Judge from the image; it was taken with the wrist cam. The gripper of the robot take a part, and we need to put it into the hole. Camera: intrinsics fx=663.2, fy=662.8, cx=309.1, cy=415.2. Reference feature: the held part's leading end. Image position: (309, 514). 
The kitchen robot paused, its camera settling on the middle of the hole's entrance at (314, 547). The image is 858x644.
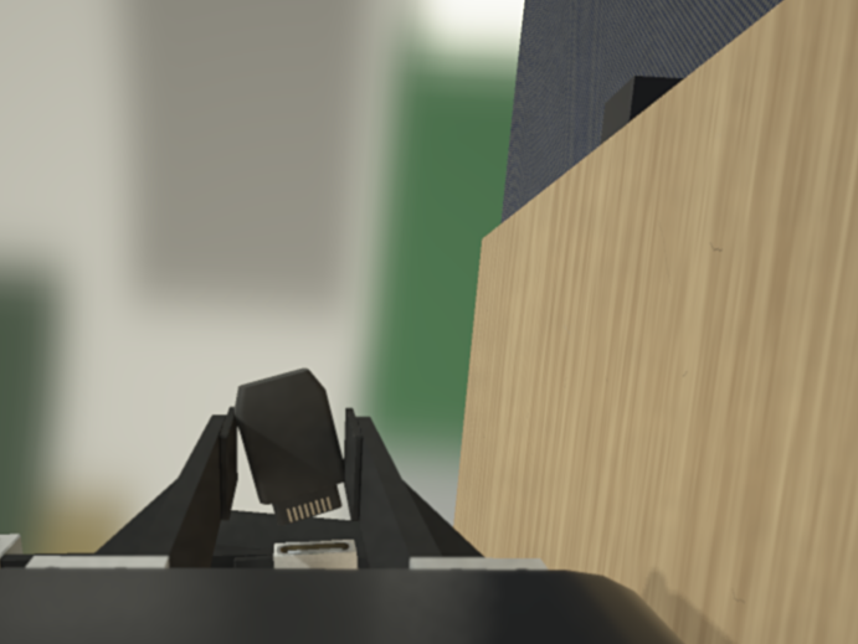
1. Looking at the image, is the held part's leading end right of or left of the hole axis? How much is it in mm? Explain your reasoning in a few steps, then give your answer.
Tip at (309, 514), hole at (314, 547)
Gap along the axis ≈ 8.3 mm
Pushed straight in, it lands at (311, 544)
Its miss has a component of 3.1 px left
Scale that way ≈ 3.79 px/mm
Offset = 3.1 / 3.79 = 0.8 mm
Final answer: 0.8 mm left
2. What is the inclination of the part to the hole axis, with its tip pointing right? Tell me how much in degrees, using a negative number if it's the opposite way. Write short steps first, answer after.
Tip at (309, 514)
30 mm back along its center line: (280, 406)
If it were straight, that would be at (304, 402)
The difference has a component of 23.3 px left
At about 3.94 px/mm, that's 23.3 / 3.94 = 5.9 mm
Its tail end leans asin(5.9 / 30) = 11° that way, so its tip points right
Final answer: 11
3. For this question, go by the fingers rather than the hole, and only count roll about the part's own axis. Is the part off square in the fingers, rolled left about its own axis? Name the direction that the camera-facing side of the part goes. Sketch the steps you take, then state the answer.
Across its tip, its midline runs from (277, 524) to (341, 504)
Square in the fingers, that would run from (277, 522) to (342, 506)
So it's rolled about 9° right
Final answer: No
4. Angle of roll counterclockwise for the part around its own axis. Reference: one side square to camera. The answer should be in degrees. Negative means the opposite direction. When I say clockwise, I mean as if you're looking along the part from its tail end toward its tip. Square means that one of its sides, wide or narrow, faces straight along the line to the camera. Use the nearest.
5
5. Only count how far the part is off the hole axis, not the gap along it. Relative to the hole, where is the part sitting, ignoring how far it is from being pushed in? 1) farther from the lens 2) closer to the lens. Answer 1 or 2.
1
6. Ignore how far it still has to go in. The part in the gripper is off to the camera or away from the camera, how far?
Away from the camera, 2.5 mm.
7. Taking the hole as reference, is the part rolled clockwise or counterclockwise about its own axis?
Counterclockwise
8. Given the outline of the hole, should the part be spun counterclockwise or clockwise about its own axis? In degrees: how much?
9° clockwise
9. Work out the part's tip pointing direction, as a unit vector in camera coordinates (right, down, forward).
[0.25, 0.95, 0.19]
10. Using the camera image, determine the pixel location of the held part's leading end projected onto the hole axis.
(313, 517)
